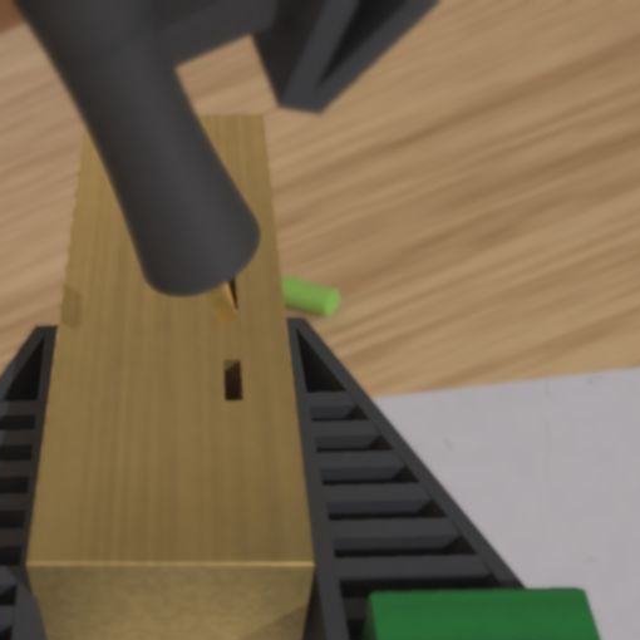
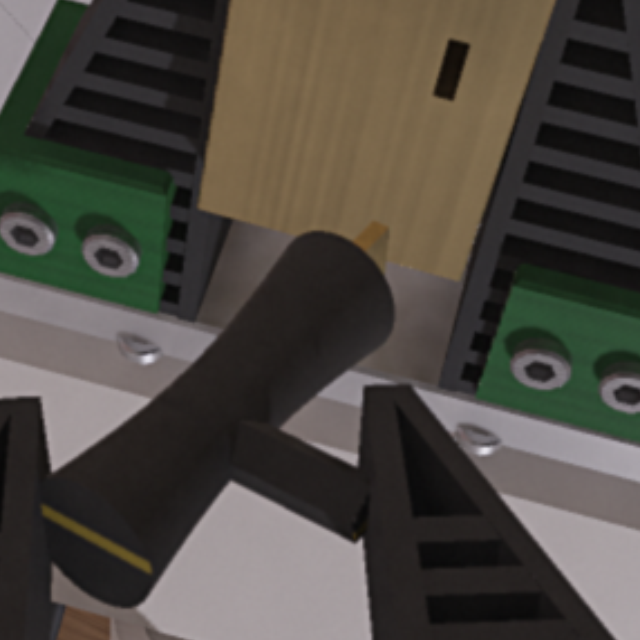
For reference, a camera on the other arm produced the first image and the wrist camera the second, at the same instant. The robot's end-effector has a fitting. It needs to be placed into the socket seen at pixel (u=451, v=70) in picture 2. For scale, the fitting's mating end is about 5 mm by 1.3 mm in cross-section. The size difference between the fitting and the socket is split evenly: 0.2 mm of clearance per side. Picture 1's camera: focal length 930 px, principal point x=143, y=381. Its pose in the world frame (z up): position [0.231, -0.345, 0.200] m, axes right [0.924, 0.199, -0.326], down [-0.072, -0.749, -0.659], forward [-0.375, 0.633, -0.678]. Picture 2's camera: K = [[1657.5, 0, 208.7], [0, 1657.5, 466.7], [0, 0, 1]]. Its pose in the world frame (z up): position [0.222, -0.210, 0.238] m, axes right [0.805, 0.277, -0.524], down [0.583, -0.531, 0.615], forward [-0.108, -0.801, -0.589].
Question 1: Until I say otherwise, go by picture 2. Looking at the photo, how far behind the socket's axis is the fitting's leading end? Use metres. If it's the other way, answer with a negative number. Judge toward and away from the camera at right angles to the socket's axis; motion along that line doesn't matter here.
0.0057

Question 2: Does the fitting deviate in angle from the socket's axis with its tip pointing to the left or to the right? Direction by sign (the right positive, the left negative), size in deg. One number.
20

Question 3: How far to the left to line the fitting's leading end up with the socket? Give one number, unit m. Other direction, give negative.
-0.0013

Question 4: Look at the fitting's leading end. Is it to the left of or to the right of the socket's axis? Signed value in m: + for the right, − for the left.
-0.0013

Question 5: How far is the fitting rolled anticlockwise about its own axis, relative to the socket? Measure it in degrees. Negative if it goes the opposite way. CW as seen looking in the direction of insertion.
8

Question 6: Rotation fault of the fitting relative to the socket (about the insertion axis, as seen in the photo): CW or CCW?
CCW
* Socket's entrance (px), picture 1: x=233, y=379
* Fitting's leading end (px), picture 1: x=224, y=302
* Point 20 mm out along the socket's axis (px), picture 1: x=240, y=204
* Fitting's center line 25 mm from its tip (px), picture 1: x=92, y=15
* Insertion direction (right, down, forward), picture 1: [0.04, 0.69, 0.73]
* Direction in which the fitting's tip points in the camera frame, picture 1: [0.38, 0.64, 0.67]
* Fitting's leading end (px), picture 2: x=379, y=250
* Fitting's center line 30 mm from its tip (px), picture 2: x=128, y=504
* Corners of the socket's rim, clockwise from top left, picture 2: x=448, y=37, x=471, y=43, x=453, y=101, x=432, y=95
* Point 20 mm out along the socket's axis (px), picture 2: x=401, y=243
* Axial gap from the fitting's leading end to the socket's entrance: 0.0149 m
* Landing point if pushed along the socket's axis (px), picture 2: x=417, y=125
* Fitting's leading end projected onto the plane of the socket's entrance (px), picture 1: x=220, y=425

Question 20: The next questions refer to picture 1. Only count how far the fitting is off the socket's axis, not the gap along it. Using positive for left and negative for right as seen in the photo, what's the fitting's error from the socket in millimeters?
+1.0 mm

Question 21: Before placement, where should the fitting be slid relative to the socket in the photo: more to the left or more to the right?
It should be slid more to the right.

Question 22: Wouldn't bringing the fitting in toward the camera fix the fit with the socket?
No
